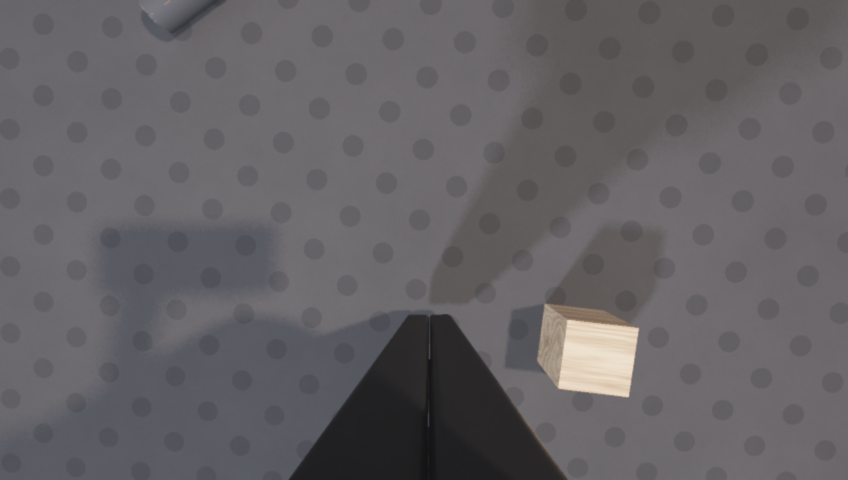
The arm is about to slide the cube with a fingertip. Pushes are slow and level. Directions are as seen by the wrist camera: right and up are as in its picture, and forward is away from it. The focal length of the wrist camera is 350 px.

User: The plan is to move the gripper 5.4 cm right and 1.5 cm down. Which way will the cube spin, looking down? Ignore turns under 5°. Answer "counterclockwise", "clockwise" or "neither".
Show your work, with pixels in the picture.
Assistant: The push goes from [429, 325] to [580, 367].
In the picture, it goes mostly right.
The center of mass is at [583, 346]. Projected to the push's height, it's at [579, 343].
The push's line passes below the center of mass.
Pushing right, below the center of mass, turns it counterclockwise.
Answer: counterclockwise
